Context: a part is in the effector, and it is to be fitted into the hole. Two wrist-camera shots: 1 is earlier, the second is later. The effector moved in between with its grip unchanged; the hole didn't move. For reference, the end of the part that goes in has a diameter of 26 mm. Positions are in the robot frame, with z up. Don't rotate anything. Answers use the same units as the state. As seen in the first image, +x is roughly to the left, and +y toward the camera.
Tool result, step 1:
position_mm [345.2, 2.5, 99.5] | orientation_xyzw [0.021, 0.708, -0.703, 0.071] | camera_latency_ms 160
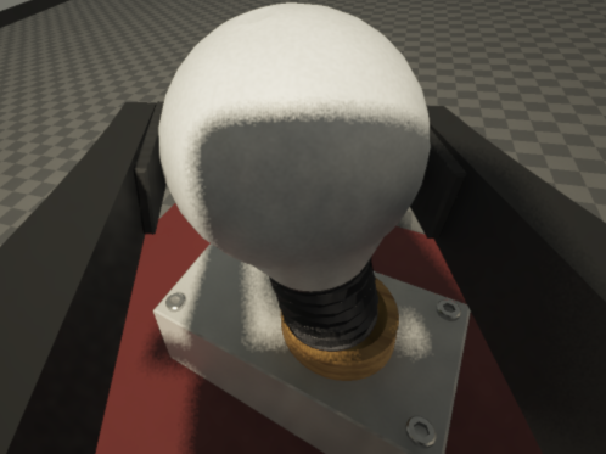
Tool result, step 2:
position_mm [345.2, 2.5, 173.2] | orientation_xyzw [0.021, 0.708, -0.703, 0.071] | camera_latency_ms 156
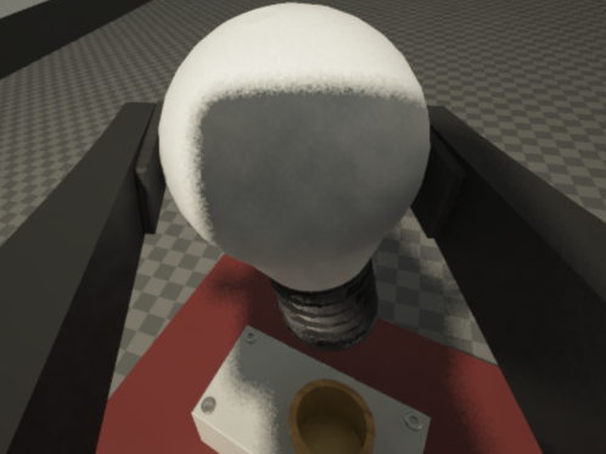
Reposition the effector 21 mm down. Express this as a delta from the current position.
[0.0, 0.0, -21.0]

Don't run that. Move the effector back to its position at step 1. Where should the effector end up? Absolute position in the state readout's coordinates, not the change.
[345.2, 2.5, 99.5]
